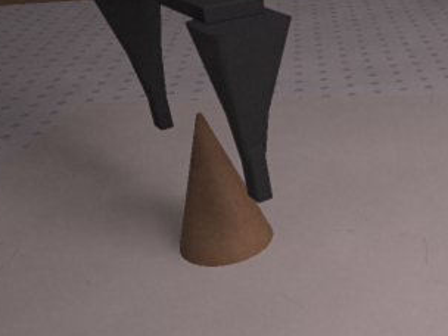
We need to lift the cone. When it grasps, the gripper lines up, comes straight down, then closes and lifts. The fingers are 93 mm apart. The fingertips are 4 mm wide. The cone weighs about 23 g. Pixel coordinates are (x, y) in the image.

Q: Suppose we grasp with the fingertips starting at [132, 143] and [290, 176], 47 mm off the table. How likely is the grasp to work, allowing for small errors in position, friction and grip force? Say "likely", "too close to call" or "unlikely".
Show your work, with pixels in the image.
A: Way in: clear.
The fingers overlap it by 21 mm from their tips.
Width at the pads: 15 mm
Once gripped, the pads press on it about 15° from head-on.
Weight: about 23 g
Center of mass: [220, 209], 2 mm horizontally from the middle of where it's gripped
The pads can hold that.
Answer: likely
